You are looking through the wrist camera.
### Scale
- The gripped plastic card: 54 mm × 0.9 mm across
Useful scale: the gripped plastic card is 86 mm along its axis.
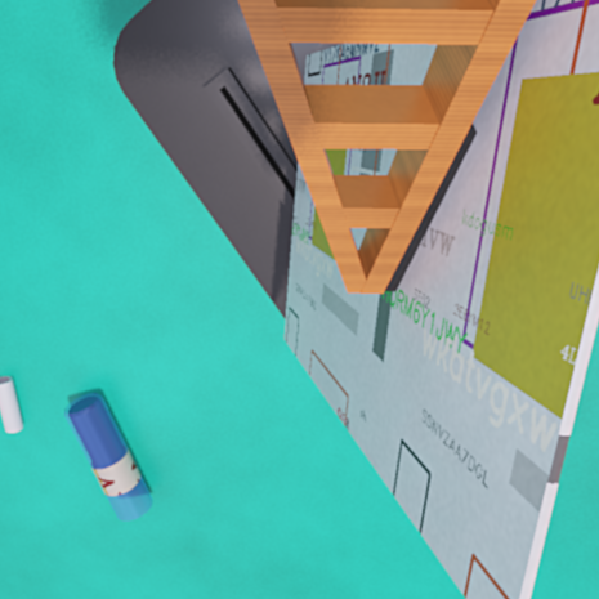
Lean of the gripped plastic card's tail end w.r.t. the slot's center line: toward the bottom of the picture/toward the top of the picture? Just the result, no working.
Up
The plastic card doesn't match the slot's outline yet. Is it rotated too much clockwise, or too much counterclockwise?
It's rotated too much clockwise.
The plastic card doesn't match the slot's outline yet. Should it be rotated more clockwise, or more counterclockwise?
It should be rotated more counterclockwise.
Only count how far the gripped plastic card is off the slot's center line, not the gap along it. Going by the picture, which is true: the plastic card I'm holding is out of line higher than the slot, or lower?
higher
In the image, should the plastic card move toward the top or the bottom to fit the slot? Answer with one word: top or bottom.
bottom
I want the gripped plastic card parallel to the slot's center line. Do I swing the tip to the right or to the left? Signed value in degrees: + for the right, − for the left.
16
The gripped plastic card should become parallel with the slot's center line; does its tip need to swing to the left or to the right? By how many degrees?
16 degrees right
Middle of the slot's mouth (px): (296, 198)
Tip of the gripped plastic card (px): (296, 207)
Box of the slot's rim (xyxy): [222, 90, 365, 297]
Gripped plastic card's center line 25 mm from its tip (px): (334, 227)
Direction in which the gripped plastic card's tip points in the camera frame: [-0.03, -0.34, 0.94]
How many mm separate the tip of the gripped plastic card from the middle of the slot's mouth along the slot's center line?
Unclear when looking along the axis: about 7 to 23 mm. A side view would help.
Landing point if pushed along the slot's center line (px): (299, 193)
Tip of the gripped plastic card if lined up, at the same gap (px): (293, 212)
